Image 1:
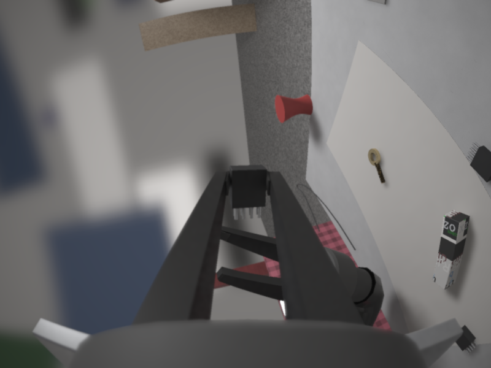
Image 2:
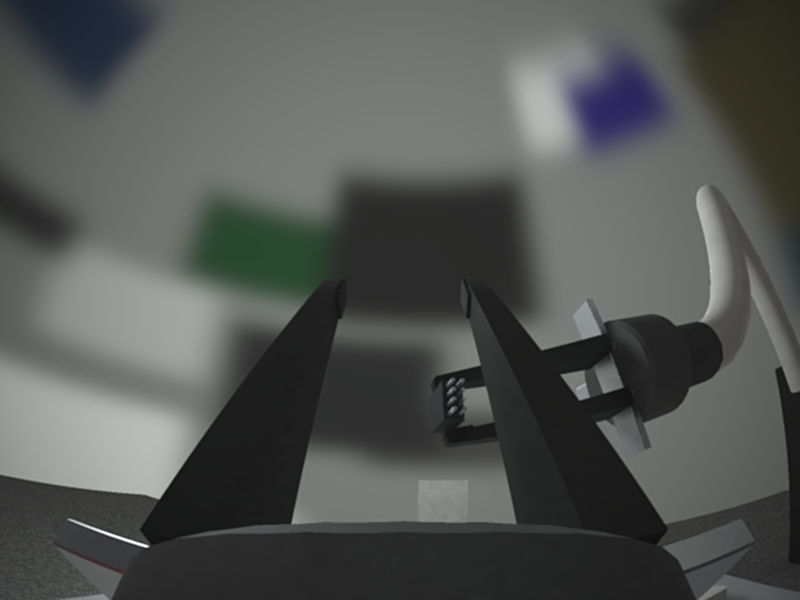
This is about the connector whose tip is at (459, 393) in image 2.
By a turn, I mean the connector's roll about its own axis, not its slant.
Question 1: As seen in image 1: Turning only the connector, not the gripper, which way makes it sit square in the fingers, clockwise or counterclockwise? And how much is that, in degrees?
clockwise, 11°
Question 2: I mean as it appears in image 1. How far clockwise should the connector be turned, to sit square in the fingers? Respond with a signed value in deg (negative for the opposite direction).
+11
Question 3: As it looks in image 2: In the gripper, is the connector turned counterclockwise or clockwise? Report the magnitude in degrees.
clockwise, 11°
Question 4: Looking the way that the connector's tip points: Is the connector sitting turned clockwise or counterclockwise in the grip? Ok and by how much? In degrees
counterclockwise, 11°
